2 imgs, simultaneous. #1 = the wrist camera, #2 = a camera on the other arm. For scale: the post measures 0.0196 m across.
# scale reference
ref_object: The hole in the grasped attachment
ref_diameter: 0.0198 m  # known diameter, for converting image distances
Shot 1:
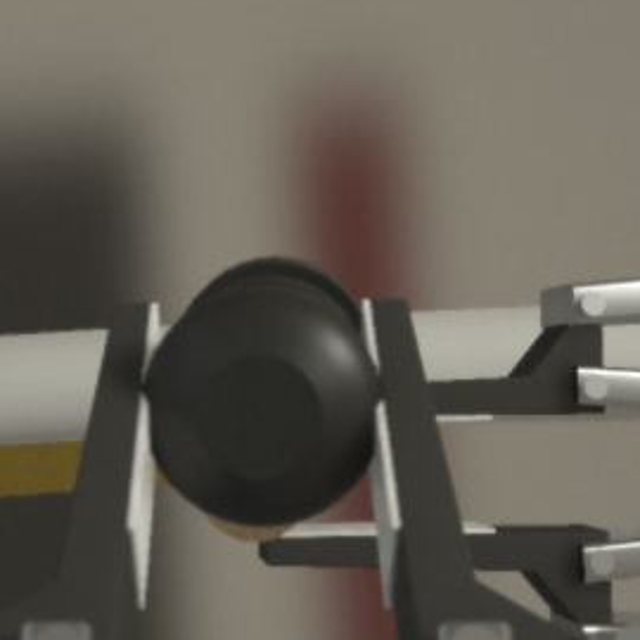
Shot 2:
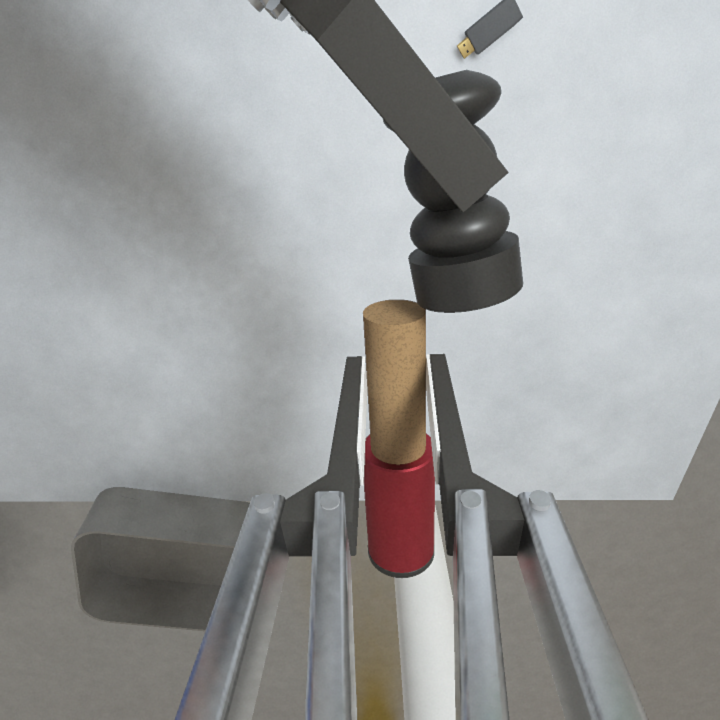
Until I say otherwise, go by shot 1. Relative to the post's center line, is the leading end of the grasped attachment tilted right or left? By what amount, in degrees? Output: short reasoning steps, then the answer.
Leading end at (275, 350)
50 mm back along its center line: (261, 407)
If it were straight, that would be at (279, 335)
The difference has a component of 18.5 px left
At about 8.18 px/mm, that's 18.5 / 8.18 = 2.3 mm
Its rear end leans asin(2.3 / 50) = 3° that way, so its leading end points right
Answer: 3° right
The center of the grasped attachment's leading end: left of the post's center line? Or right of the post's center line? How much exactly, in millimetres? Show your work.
Leading end at (275, 350), post at (253, 483)
Gap along the axis ≈ 7.2 mm
Pushed straight on, it lands at (274, 352)
Its miss has a component of 21.2 px right
Scale that way ≈ 5.97 px/mm
Offset = 21.2 / 5.97 = 3.6 mm
Answer: 3.6 mm right
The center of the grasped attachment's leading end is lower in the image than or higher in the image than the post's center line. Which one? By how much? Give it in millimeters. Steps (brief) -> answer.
Leading end at (275, 350), post at (253, 483)
Gap along the axis ≈ 7.2 mm
Pushed straight on, it lands at (274, 352)
Its miss has a component of 131.0 px up in the image
Scale that way ≈ 5.98 px/mm
Offset = 131.0 / 5.98 = 21.9 mm
Answer: 21.9 mm higher
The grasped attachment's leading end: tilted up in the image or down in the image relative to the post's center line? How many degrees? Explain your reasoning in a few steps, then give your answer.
Leading end at (275, 350)
50 mm back along its center line: (261, 407)
If it were straight, that would be at (279, 335)
The difference has a component of 71.4 px down in the image
At about 8.18 px/mm, that's 71.4 / 8.18 = 8.7 mm
Its rear end leans asin(8.7 / 50) = 10° that way, so its leading end points up in the image
Answer: 10° up
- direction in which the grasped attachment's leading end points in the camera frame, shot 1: [0.10, -0.10, 0.99]
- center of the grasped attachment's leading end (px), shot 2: (468, 291)
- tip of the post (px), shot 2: (394, 311)
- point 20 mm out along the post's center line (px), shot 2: (392, 248)
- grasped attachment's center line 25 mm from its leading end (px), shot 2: (455, 206)
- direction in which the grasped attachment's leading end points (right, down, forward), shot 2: [0.23, 0.88, 0.42]
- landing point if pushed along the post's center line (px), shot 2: (467, 314)
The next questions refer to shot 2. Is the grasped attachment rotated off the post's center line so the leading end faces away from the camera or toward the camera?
toward
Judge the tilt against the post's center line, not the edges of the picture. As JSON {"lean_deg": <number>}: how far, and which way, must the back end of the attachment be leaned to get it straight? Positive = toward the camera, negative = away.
{"lean_deg": 2}
